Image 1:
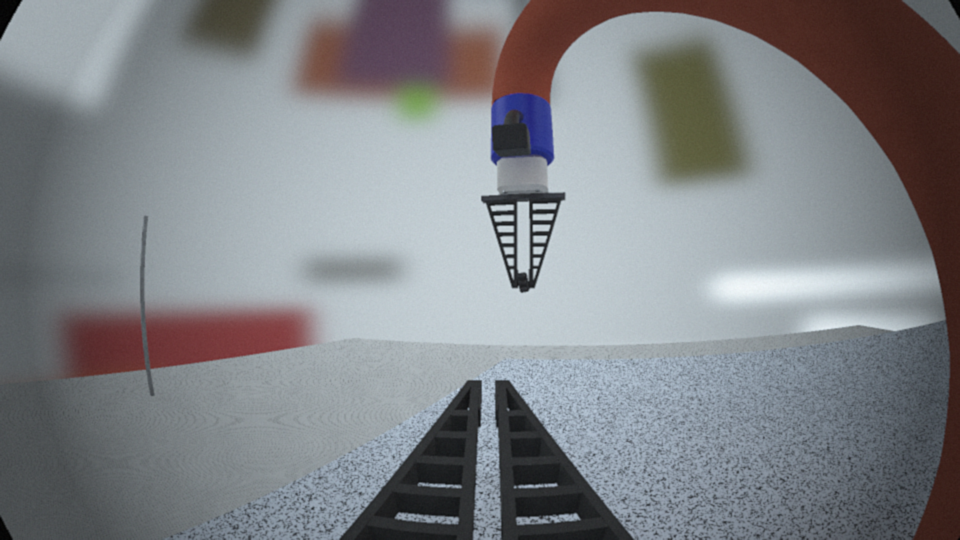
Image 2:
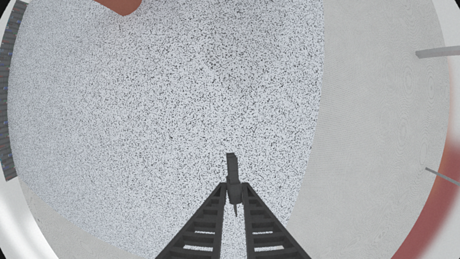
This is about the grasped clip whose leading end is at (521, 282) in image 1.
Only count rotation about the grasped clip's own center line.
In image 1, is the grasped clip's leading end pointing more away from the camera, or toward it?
toward

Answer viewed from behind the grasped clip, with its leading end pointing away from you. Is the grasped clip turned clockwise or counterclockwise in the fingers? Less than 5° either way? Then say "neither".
clockwise

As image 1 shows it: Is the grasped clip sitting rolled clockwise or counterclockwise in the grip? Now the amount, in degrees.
9° counterclockwise

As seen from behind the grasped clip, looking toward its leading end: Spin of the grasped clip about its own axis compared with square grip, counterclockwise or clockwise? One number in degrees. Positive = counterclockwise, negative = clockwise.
-9
